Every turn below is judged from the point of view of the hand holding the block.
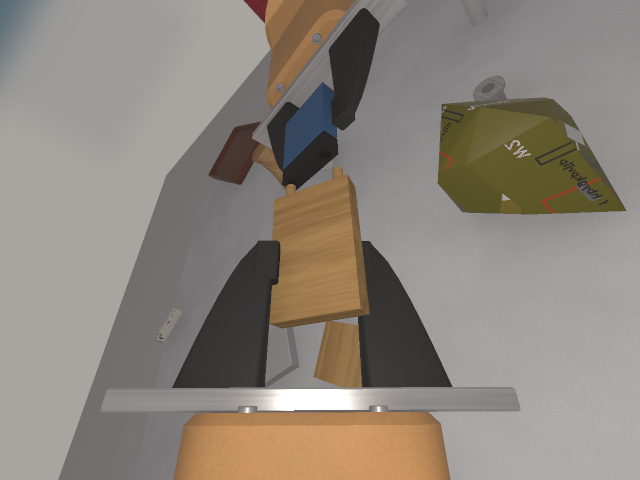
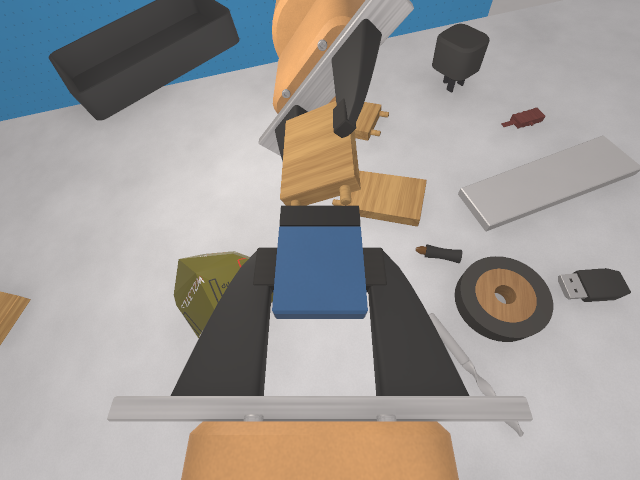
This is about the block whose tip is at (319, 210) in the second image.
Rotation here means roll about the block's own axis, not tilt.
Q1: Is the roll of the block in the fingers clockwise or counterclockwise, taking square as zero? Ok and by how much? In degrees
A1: Counterclockwise, 28°

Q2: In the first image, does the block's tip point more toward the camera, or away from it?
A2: Away

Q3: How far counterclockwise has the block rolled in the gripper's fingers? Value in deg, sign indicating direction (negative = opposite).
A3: 28
